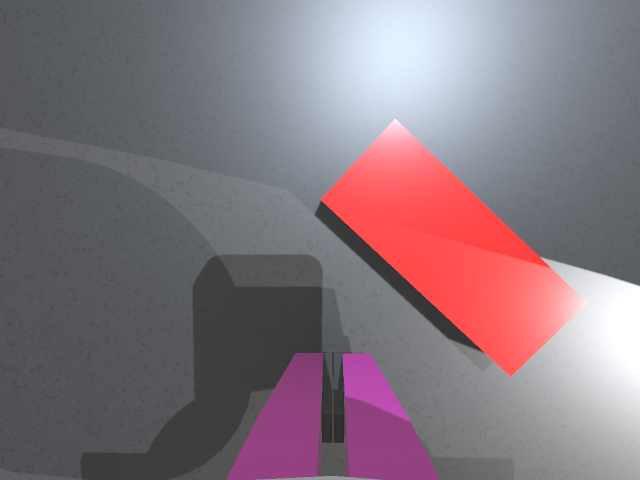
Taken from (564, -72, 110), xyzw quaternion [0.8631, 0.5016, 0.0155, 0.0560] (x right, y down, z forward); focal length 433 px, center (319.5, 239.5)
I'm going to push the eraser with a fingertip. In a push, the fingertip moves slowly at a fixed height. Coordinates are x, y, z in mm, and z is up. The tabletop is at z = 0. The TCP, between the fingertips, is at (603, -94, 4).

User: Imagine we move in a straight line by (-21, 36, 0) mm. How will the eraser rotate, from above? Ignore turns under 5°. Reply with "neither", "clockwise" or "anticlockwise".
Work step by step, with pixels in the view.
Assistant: The push goes from (332, 366) to (420, 225).
In the view, it goes mostly up.
The center of mass is at (447, 247).
The push's line passes left of the center of mass.
Pushing up, left of the center of mass, turns it clockwise.
Answer: clockwise
